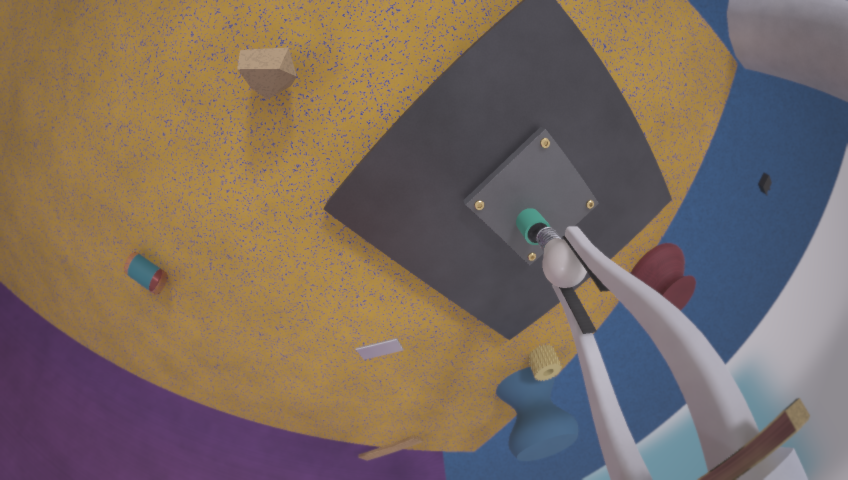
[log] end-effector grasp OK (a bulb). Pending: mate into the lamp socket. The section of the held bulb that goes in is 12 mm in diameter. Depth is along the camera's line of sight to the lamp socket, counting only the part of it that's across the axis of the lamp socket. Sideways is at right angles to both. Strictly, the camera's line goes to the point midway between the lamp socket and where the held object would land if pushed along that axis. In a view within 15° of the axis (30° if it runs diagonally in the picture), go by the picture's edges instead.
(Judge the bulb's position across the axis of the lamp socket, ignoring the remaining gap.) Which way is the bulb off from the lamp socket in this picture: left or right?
right
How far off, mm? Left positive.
-2 mm
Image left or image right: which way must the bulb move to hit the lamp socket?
Image left
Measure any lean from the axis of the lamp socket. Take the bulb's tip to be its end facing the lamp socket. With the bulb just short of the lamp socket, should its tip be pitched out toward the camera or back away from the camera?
Back away from the camera
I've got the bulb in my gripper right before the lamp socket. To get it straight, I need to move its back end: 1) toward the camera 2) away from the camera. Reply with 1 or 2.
1
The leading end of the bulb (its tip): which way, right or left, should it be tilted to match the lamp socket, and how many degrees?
Left, 1.9°
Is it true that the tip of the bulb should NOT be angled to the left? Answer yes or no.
no
